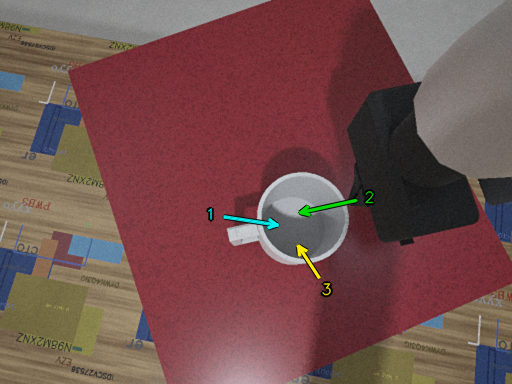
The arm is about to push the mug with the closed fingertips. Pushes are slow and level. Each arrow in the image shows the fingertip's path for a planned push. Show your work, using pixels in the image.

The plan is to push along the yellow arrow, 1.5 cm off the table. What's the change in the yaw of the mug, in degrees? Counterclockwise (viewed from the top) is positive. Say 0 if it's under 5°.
Center of mass: (290, 225)
Path: (318, 277) to (298, 246)
Looking along the push, its line passes 0.1 cm left of the center of mass.
That leaves almost no lever to turn it.
Answer: 0
